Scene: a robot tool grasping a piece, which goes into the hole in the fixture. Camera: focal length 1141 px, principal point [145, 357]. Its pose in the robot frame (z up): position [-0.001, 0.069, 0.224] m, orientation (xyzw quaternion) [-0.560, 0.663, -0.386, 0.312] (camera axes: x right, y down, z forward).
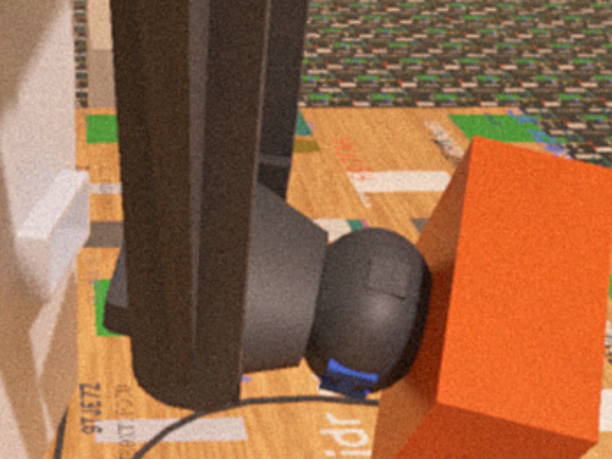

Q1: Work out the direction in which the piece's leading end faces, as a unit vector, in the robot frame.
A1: [0.33, 0.93, 0.18]
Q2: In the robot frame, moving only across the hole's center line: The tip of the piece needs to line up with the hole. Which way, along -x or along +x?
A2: +x
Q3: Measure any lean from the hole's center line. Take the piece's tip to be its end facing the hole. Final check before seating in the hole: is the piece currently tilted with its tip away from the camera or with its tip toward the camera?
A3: It is tilted with its tip 6° toward the camera.
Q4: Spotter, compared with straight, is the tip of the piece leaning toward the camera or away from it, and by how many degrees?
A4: Toward the camera, 6°
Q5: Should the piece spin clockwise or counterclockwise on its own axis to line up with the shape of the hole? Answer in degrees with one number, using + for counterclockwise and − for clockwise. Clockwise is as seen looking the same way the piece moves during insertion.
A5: -32
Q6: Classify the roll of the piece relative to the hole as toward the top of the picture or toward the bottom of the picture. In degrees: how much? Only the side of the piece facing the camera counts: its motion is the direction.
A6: down, 32°
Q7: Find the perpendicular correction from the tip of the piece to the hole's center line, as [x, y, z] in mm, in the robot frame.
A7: [6.3, -2.4, -1.4]
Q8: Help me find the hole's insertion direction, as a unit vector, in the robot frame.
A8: [0.36, 0.93, 0.00]
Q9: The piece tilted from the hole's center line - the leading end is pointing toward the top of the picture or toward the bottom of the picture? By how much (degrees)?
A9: up, 8°
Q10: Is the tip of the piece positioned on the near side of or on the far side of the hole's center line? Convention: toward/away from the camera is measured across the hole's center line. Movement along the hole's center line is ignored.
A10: near side
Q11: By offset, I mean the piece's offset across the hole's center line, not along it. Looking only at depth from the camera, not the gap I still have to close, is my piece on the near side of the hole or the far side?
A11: It's on the near side.
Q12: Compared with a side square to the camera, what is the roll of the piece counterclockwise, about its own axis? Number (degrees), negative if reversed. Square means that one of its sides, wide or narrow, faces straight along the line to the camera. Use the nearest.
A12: -32
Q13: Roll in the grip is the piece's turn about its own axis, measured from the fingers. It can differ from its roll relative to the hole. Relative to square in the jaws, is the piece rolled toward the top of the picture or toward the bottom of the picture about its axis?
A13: down
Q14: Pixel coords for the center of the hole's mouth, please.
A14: [70, 235]
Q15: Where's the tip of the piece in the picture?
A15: [122, 249]
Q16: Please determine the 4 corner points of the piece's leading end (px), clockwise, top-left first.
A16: [142, 174], [138, 204], [102, 326], [104, 299]
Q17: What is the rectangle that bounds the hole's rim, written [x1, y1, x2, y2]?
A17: [49, 180, 88, 294]
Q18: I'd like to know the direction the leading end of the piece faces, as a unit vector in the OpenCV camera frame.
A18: [-0.97, -0.25, 0.04]
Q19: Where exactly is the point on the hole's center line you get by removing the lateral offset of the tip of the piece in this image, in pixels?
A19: [130, 241]
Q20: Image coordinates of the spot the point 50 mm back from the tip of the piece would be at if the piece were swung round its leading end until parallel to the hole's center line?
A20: [411, 278]
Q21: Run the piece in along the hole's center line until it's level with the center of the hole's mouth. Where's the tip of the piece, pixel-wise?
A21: [60, 243]
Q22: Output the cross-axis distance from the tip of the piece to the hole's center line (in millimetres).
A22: 6.9 mm
